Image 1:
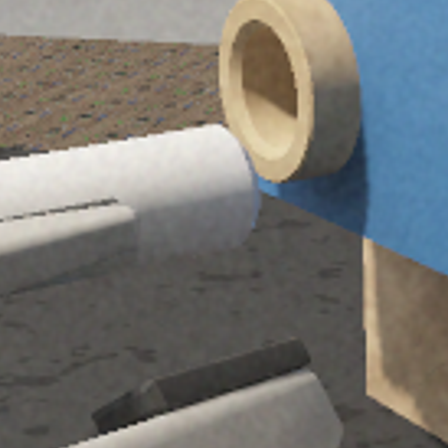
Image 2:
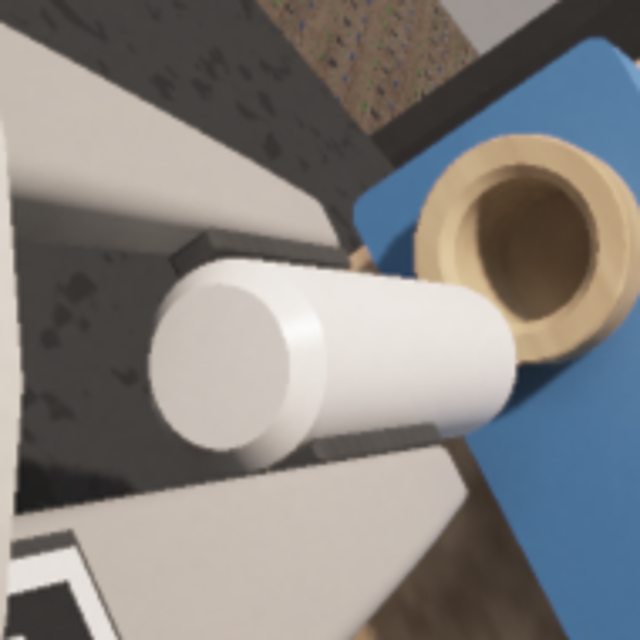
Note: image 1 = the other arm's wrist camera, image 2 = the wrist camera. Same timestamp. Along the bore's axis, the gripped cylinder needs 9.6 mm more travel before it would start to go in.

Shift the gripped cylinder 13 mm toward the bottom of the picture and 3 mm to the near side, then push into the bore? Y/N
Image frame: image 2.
No. That move goes the wrong way. Shift the gripped cylinder 13 mm toward the top of the picture and 3 mm to the near side. Then slide it straight in.
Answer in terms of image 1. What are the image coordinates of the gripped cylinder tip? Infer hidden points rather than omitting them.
[236, 183]
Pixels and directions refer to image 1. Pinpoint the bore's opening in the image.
[262, 89]
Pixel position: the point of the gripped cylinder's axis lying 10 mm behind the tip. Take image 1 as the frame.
[170, 196]
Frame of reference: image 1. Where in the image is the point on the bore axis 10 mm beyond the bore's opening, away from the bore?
[199, 99]
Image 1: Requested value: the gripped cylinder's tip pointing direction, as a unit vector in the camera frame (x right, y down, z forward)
[0.86, -0.16, 0.49]
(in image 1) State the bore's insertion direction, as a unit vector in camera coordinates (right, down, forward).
[0.86, -0.16, 0.49]
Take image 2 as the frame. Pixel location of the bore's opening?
[516, 249]
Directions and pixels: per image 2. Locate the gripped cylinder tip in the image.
[451, 360]
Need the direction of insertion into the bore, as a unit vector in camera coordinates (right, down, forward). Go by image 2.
[0.38, -0.01, 0.93]
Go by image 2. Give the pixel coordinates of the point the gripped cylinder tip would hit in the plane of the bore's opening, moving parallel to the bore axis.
[483, 360]
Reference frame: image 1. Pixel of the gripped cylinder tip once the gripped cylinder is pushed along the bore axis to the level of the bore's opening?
[297, 172]
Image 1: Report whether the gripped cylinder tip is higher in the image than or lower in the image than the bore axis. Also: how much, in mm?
12 mm lower
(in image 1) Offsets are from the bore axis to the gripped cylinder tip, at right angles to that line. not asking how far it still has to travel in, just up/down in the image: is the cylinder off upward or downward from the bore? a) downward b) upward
a
